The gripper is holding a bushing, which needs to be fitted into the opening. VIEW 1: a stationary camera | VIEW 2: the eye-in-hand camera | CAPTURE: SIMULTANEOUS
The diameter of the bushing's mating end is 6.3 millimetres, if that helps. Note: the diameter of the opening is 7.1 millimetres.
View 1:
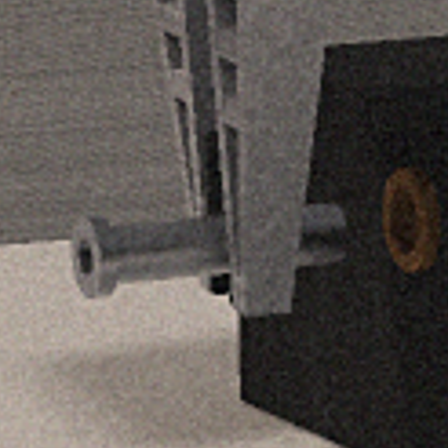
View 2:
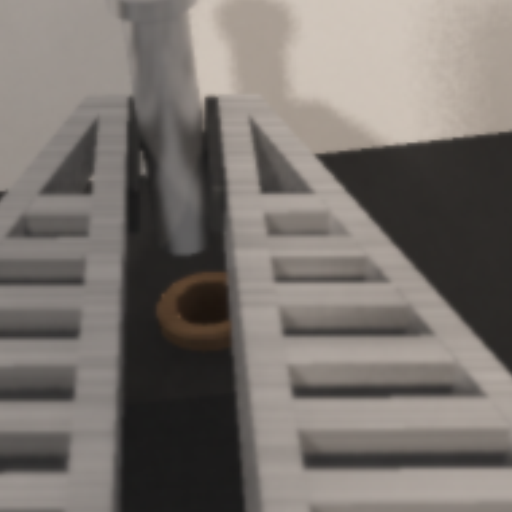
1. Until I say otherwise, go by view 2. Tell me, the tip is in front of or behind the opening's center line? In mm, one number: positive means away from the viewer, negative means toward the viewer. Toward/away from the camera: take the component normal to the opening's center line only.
0.4

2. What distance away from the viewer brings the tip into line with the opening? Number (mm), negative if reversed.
-0.4

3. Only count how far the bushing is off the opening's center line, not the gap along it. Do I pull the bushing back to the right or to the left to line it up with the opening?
right

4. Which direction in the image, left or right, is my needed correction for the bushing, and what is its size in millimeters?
Right, 1.4 mm

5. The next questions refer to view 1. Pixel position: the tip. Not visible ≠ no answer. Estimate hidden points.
(335, 232)

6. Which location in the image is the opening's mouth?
(402, 220)

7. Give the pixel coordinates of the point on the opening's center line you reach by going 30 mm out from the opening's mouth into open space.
(146, 246)

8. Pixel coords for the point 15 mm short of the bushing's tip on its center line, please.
(207, 245)

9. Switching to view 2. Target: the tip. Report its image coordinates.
(186, 236)

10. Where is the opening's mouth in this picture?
(209, 302)

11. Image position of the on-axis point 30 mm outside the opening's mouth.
(175, 53)

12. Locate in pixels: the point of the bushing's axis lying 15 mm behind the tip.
(168, 111)

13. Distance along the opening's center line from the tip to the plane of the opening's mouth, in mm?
8.6 mm

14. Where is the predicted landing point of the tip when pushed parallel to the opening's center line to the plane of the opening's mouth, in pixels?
(196, 301)

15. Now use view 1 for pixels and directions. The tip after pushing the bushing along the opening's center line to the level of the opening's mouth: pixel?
(407, 224)
